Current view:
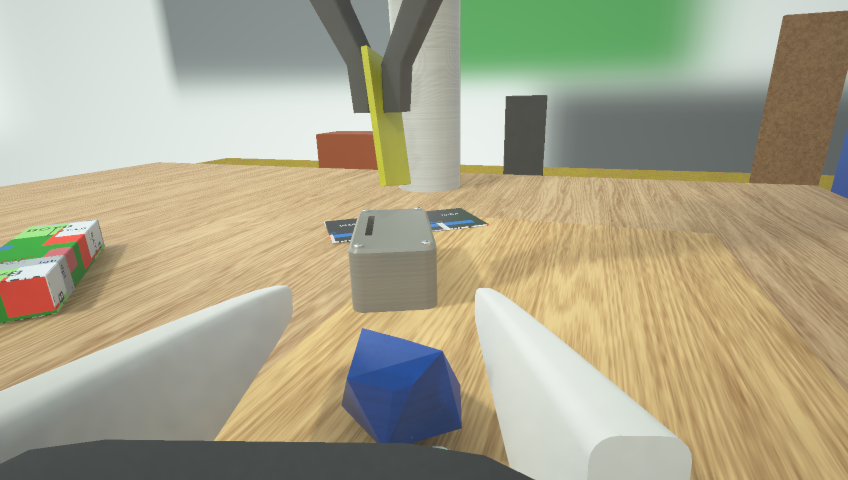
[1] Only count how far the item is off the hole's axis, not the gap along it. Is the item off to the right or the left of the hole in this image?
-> The right
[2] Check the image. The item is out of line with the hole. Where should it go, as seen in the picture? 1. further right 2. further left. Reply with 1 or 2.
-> 2
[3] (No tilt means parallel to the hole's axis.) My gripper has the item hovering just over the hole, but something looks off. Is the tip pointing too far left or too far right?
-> Too far right.
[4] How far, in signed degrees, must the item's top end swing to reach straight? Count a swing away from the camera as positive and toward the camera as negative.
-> -12°
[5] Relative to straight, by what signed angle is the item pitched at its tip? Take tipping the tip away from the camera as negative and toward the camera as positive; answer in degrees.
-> +12°
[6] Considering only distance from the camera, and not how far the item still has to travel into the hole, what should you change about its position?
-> Move it farther from the camera
